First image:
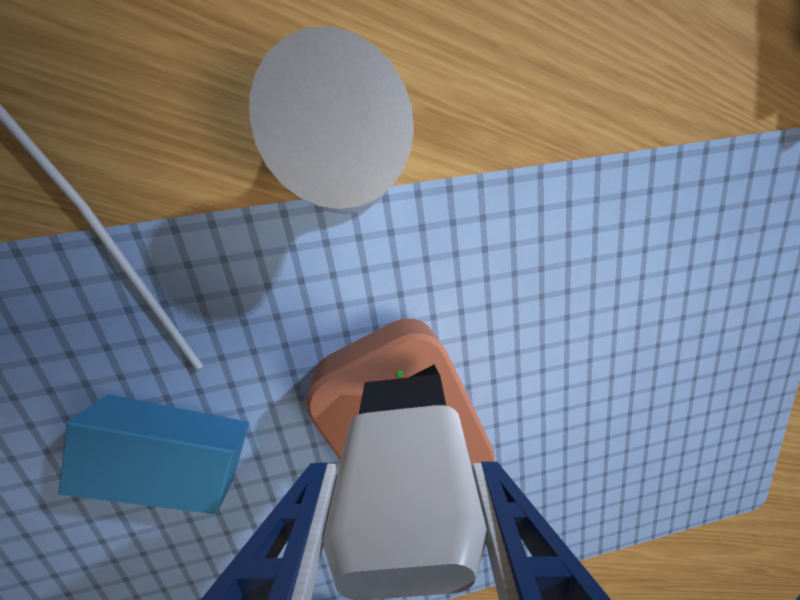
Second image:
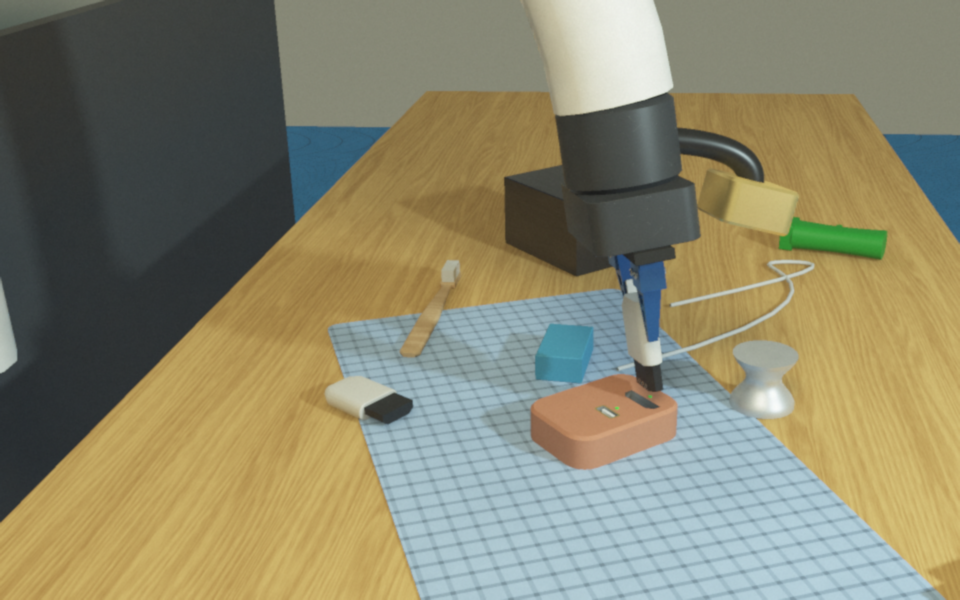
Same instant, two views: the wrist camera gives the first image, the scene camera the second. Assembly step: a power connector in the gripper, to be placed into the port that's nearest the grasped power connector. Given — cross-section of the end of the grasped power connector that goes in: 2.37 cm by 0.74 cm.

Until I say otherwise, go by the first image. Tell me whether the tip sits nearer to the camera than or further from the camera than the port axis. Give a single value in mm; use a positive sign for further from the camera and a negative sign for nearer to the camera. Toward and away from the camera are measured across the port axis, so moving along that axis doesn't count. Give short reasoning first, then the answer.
The first image: tip at (403, 387), port at (407, 388)
The second image: tip at (648, 385), port at (640, 400)
Let g be the gap along the axis, d the offset away from the first image's camera, and s the offset to the right in the first image
s ≈ -1.2 mm
In the first image it looks -0.8 mm out along the axis: 0.53 g + 0.85 d + 0.01 s = -0.8
In the second image it looks 8.1 mm out along the axis: 0.89 g - 0.23 d - 0.4 s = 8.1
Solving: g = 7.2 mm, d = -5.4 mm
So: -5.4

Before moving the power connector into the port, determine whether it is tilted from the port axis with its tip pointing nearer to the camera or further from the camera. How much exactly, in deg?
nearer, 5°

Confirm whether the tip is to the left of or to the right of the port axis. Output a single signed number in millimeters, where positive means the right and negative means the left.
-1.2

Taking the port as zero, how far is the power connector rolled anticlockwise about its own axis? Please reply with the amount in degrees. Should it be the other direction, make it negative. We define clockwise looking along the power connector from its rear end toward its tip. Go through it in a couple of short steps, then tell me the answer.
Across its tip, its midline runs from (366, 391) to (440, 382)
Matched to the port, that would run from (370, 400) to (438, 373)
So it's rolled about 18° clockwise
So: -18

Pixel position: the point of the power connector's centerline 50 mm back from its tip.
(404, 581)

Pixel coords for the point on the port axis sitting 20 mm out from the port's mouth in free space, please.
(419, 425)

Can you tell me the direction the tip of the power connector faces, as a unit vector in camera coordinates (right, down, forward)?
[0.00, -0.39, 0.92]

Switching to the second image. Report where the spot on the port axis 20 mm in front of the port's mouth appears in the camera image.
(641, 367)

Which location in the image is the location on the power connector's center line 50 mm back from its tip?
(636, 297)

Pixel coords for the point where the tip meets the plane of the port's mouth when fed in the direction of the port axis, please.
(648, 397)

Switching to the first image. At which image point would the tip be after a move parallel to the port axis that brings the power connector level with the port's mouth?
(400, 376)

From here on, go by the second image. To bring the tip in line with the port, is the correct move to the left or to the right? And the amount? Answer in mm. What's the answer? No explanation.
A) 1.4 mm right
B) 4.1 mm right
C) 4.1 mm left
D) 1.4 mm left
C

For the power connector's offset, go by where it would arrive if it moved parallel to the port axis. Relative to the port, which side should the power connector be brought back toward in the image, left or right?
Left

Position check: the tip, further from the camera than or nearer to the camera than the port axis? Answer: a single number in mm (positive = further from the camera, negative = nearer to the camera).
3.8

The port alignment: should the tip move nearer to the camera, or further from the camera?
nearer
